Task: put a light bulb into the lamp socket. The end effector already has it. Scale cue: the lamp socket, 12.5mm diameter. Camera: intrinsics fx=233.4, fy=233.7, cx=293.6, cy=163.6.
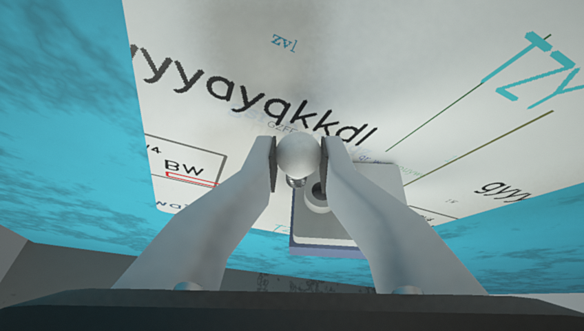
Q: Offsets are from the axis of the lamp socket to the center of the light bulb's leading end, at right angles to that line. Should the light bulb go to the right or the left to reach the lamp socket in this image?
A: The right
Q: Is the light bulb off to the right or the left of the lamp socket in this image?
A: The left
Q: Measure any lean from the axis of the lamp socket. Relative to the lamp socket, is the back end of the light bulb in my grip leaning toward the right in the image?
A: Yes
